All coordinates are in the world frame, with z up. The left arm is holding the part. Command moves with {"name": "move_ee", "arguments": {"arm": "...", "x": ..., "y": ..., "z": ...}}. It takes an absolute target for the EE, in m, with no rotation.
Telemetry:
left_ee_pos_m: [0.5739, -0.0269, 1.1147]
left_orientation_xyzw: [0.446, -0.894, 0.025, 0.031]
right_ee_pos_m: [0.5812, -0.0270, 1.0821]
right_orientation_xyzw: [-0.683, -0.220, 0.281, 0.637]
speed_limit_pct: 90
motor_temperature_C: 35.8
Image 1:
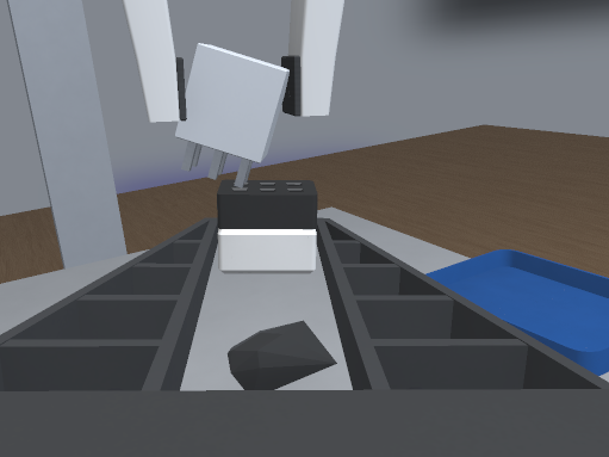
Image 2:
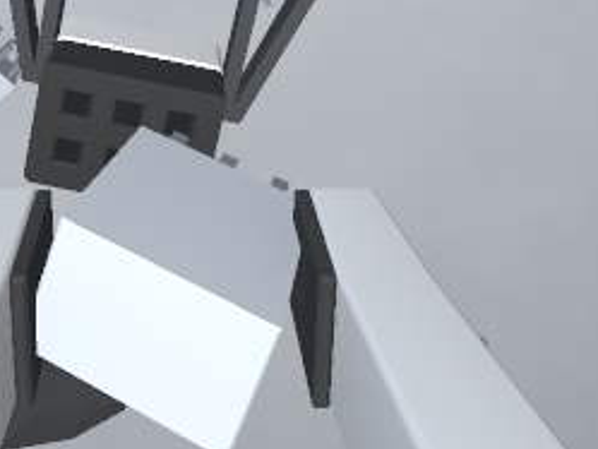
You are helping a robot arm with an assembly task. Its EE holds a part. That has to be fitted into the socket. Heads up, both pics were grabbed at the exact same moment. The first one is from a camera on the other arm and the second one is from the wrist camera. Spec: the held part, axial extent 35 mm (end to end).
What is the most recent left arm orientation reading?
[0.446, -0.894, 0.025, 0.031]
